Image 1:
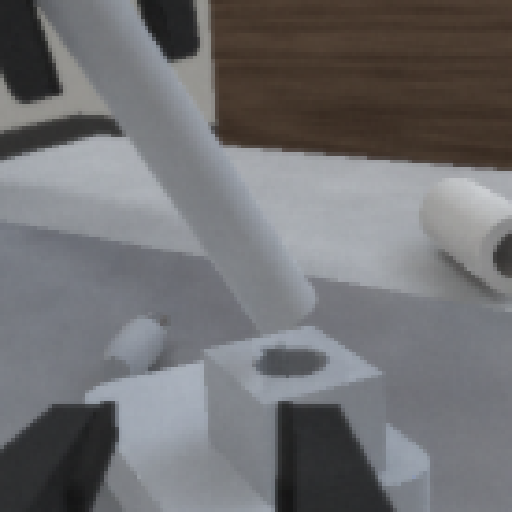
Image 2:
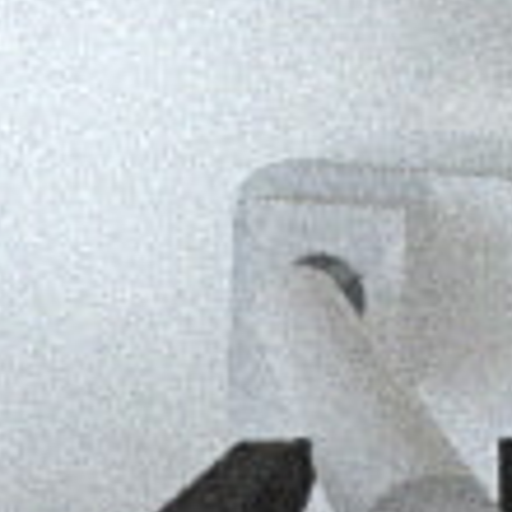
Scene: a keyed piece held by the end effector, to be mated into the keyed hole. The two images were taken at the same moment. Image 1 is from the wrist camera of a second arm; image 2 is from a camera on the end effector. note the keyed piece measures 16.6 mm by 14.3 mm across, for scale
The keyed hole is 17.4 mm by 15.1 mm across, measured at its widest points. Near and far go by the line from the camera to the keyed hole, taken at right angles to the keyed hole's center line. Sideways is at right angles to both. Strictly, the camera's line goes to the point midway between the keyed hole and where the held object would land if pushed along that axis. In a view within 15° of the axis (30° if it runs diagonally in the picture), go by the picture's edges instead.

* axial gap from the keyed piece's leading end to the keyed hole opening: 11.2 mm
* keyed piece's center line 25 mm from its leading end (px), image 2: (324, 357)
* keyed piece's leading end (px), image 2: (298, 309)
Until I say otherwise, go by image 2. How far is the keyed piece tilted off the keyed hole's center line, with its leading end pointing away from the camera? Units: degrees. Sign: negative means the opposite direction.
24
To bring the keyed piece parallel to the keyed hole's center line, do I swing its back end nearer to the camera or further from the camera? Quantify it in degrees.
further, 24 deg
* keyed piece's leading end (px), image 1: (287, 312)
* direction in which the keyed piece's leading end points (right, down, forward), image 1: [0.50, 0.78, 0.39]
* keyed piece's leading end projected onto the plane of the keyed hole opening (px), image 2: (321, 300)
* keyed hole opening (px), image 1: (290, 361)
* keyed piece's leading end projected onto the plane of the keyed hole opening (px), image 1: (289, 361)
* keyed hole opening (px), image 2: (320, 300)
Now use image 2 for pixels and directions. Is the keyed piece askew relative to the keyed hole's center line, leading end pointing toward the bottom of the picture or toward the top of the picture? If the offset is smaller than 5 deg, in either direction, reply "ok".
up
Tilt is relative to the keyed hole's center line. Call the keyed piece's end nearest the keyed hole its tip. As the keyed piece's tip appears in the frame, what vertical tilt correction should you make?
Tip tilted down
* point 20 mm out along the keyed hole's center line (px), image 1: (286, 272)
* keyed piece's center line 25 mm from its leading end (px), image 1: (224, 217)
